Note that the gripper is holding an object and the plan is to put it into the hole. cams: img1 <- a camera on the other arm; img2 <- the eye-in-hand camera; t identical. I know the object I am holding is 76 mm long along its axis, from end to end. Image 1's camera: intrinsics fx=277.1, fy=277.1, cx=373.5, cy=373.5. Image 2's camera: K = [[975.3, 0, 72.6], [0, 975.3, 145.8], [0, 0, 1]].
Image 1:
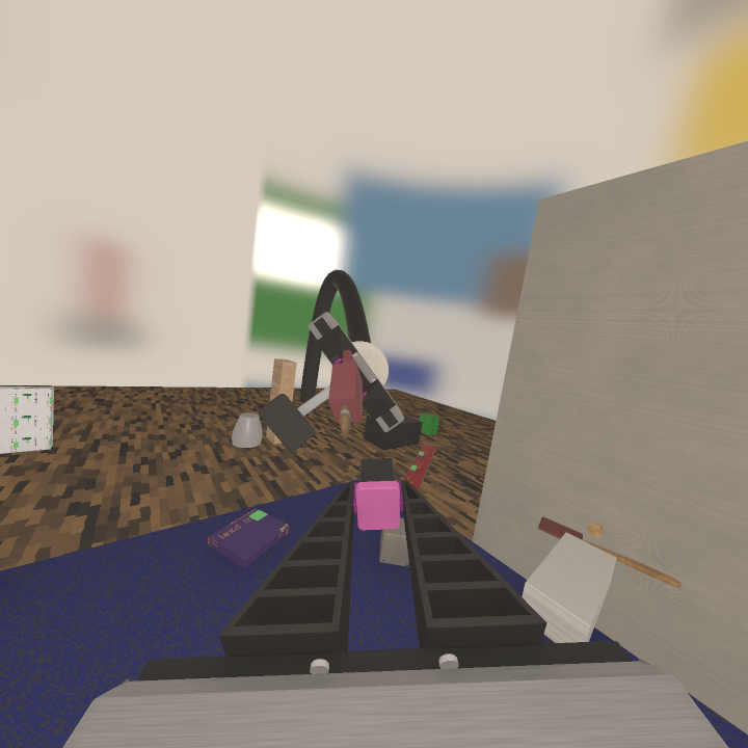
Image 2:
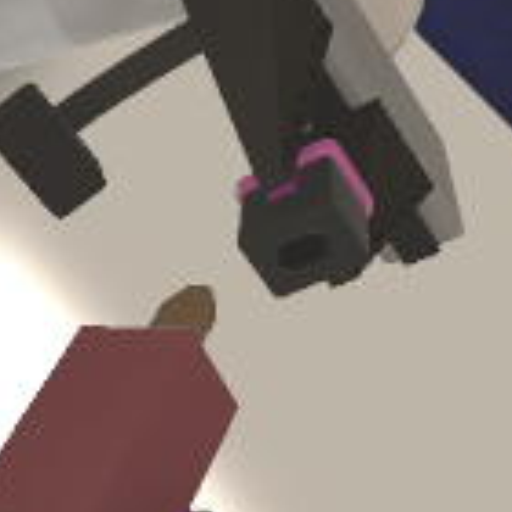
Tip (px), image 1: [344, 432]
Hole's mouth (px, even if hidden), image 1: [377, 475]
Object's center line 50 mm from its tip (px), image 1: [347, 379]
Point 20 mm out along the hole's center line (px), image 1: [376, 453]
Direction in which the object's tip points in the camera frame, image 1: [0.03, 0.67, -0.74]
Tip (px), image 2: [200, 291]
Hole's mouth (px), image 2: [302, 252]
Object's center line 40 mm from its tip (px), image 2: [97, 471]
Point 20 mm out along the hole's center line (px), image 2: [302, 313]
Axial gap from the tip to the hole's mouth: 30.3 mm
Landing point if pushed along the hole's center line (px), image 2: [214, 200]
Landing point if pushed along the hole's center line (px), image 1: [340, 462]
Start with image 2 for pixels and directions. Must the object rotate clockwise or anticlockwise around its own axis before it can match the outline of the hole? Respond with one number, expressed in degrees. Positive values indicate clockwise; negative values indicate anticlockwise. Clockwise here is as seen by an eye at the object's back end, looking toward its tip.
-9
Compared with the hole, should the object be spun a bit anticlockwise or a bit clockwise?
anticlockwise
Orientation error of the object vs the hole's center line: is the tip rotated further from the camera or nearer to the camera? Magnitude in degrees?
Nearer, 13°
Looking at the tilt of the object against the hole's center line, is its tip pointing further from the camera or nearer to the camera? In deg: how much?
Nearer, 13°
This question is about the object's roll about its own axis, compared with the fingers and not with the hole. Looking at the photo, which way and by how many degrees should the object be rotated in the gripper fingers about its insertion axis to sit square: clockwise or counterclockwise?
clockwise, 31°
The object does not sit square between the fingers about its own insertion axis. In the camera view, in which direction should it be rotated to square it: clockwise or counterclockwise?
Clockwise
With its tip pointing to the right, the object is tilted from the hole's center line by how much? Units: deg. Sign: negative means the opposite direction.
18
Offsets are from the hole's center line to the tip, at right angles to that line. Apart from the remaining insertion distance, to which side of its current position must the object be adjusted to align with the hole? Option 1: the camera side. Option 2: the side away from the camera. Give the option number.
2
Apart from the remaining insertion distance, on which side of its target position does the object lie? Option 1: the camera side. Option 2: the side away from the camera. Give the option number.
1
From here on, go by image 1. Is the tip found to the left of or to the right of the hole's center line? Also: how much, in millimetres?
Left, 20.7 mm
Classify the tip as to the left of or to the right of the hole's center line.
Left
